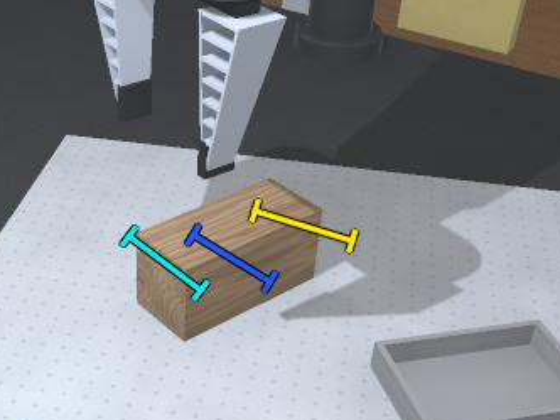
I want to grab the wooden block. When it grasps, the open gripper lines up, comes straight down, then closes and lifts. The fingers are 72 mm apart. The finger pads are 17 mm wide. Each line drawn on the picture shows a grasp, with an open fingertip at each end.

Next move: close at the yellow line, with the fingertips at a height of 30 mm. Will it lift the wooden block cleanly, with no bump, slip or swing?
No
